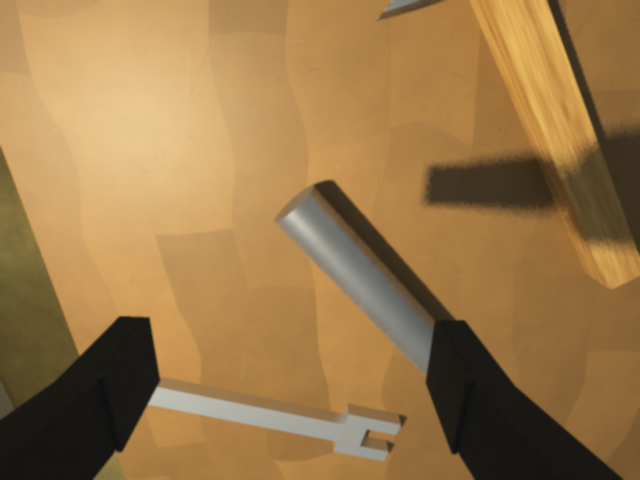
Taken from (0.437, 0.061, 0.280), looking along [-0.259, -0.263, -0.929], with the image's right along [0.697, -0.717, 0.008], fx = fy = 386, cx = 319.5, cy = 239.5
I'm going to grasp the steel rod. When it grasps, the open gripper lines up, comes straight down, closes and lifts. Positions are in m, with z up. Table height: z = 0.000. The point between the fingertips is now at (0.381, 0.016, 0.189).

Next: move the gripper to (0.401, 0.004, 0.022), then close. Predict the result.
It slips out as the fingers close.

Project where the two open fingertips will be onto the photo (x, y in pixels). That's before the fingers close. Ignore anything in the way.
(282, 188) and (397, 190)

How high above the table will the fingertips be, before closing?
0.022 m

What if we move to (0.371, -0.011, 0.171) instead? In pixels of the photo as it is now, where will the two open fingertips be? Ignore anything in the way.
(220, 380) and (442, 382)

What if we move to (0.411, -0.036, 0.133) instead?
(344, 296) and (523, 298)

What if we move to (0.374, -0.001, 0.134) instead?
(227, 303) and (408, 305)

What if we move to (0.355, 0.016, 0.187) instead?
(106, 398) and (362, 400)

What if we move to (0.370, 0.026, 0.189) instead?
(106, 354) and (379, 356)

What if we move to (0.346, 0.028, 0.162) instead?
(100, 343) and (315, 345)

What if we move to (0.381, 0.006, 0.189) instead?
(184, 369) and (451, 372)
